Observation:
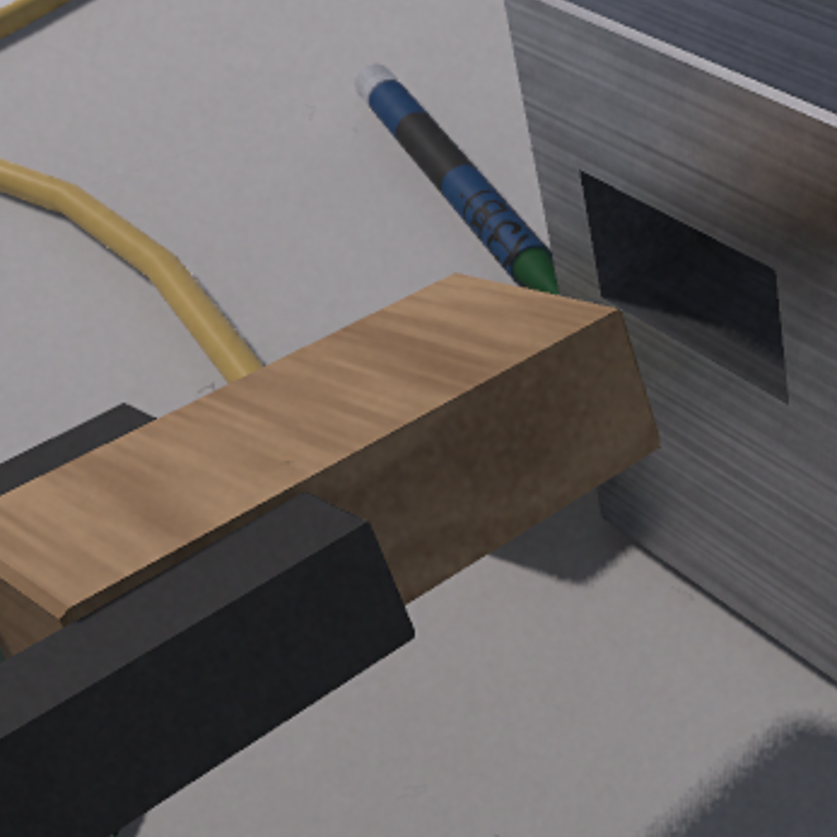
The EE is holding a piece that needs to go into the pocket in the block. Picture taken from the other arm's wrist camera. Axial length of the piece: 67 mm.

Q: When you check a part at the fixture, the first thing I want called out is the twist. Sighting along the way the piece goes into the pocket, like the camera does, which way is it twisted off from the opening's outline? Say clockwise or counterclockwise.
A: counterclockwise
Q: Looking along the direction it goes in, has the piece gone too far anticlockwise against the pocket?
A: Yes
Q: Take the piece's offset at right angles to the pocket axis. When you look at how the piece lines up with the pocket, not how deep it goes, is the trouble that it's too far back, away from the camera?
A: Yes
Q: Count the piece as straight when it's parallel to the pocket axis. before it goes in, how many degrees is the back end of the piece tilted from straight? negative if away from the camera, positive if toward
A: +2°
